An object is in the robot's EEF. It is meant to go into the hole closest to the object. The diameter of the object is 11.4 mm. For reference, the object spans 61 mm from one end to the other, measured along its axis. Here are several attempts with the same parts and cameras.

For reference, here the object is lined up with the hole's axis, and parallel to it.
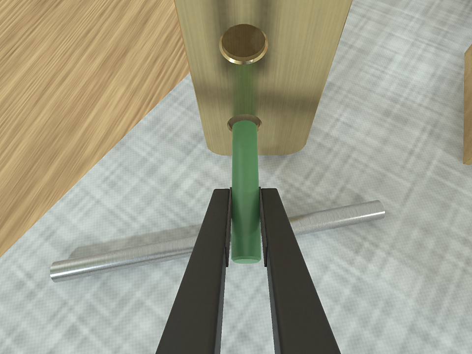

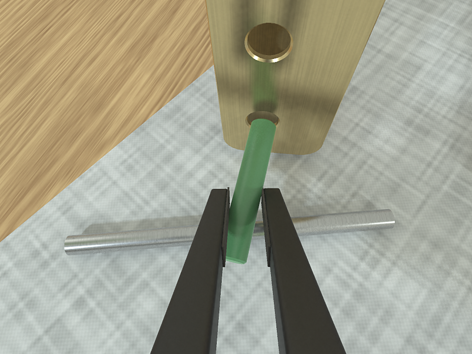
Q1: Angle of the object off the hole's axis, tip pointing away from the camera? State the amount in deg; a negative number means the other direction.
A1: -4
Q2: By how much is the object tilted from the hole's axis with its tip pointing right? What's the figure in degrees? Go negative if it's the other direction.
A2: 7
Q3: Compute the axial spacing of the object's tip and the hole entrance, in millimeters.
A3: 4
